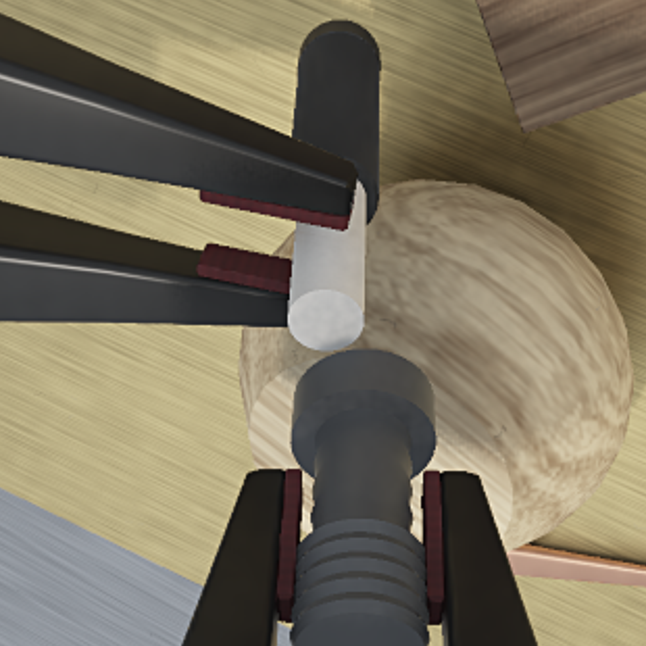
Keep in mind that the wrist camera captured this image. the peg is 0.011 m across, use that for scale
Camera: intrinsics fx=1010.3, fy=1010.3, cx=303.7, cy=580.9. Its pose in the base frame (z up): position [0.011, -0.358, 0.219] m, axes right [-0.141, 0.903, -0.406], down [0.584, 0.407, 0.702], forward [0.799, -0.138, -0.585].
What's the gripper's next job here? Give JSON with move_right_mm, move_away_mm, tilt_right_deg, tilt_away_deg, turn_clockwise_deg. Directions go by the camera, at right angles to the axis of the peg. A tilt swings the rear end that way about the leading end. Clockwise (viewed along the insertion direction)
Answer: {"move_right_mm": -6.0, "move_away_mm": -12.6, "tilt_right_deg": 0, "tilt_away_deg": 0, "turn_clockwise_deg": 0}
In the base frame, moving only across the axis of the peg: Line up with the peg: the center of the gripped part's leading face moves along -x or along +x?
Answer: -x
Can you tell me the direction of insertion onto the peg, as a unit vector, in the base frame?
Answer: [0.00, -0.37, -0.93]
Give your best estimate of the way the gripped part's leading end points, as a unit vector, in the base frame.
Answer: [0.00, -0.37, -0.93]
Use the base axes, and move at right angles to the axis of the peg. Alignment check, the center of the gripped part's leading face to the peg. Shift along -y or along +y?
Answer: -y
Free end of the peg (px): (325, 321)
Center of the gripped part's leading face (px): (363, 402)
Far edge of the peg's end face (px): (325, 351)
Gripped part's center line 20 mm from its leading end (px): (361, 501)
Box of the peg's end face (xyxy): [287, 289, 363, 351]
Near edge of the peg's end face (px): (326, 289)
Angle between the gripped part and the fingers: 0°
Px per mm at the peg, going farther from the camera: 5.6
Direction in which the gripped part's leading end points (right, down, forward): [0.05, -0.80, 0.60]
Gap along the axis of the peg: 3 mm
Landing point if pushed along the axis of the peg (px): (363, 388)
